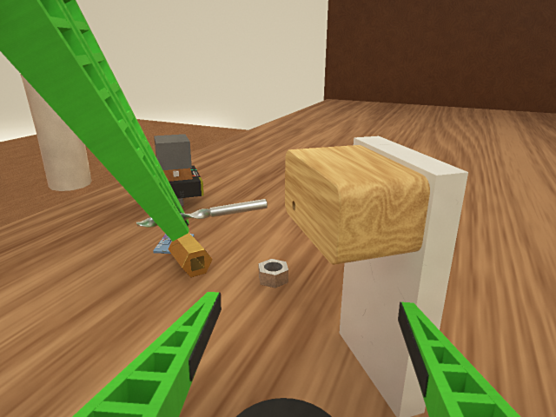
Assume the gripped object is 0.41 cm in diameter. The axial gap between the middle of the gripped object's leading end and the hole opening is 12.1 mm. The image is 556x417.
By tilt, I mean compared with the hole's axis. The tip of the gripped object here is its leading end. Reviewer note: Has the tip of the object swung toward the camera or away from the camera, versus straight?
The tip has swung 8.8° toward the camera.

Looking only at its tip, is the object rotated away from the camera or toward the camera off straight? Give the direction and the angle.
Toward the camera, 8.8°

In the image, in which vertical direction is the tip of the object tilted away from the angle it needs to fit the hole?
Up

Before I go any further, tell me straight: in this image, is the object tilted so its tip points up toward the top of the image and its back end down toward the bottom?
Yes

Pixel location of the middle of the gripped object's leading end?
(266, 203)

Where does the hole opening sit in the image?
(293, 205)

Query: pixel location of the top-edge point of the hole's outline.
(293, 200)

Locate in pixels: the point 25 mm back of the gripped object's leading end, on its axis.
(207, 213)

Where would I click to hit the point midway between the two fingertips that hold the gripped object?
(180, 230)

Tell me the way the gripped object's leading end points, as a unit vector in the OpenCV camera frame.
[0.98, -0.16, 0.14]

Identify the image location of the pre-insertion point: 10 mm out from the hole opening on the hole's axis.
(271, 208)

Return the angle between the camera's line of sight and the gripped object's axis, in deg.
84.1

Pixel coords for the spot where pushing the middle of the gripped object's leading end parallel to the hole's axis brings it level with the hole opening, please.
(293, 200)

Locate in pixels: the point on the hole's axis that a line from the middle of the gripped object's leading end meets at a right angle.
(267, 208)
